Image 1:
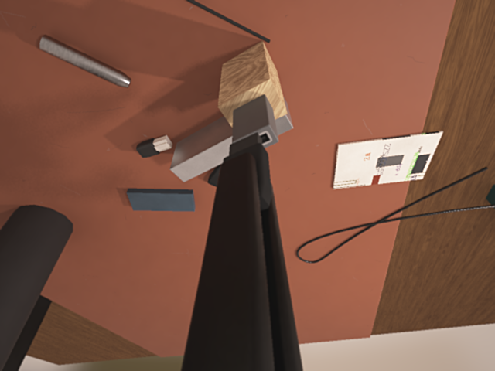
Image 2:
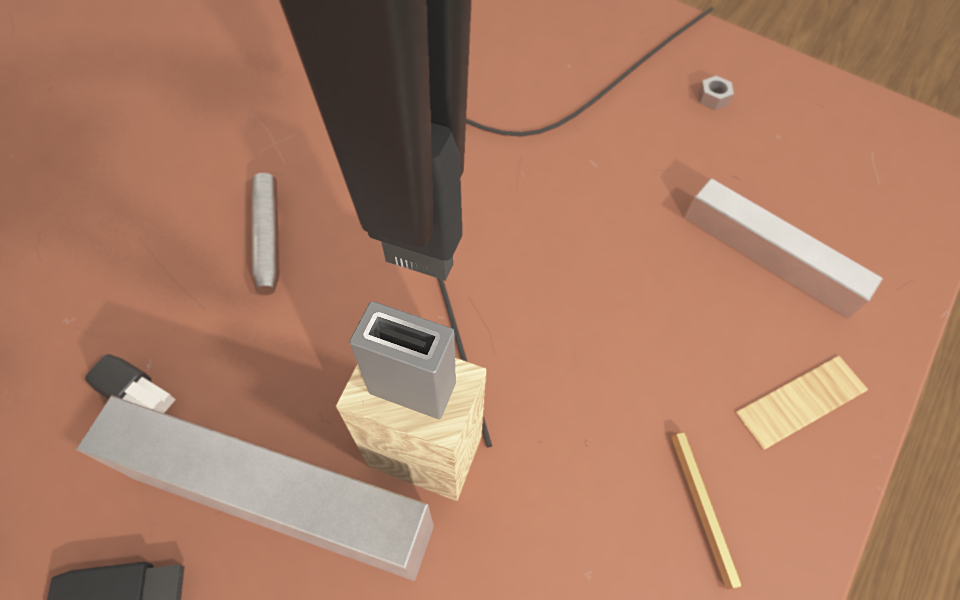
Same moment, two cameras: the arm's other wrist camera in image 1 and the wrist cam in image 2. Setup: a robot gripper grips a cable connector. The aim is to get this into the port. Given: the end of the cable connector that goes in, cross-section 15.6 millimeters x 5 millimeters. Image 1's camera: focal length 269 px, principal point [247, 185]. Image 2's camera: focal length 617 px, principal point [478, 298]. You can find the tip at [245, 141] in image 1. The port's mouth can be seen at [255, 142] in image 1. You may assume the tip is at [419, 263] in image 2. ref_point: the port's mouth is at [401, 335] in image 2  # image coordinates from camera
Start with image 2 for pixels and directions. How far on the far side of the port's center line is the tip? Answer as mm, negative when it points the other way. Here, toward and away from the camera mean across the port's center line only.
10.7
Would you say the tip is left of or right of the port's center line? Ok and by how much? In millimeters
Right, 7.1 mm
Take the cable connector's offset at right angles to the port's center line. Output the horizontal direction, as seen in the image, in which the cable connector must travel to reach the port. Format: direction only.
left
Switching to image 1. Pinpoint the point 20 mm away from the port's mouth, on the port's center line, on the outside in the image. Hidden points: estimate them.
[257, 165]
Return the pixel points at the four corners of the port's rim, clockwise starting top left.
[240, 144], [266, 132], [270, 140], [245, 151]
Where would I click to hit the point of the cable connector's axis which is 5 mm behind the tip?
[245, 147]
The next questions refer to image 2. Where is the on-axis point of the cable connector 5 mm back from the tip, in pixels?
[417, 251]
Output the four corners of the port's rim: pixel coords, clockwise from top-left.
[377, 316], [435, 336], [427, 355], [367, 334]
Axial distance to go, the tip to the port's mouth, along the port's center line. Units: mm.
15.3 mm
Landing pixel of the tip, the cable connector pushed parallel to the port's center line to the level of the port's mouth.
[423, 295]
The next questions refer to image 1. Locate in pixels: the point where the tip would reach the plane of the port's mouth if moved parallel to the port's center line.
[245, 124]
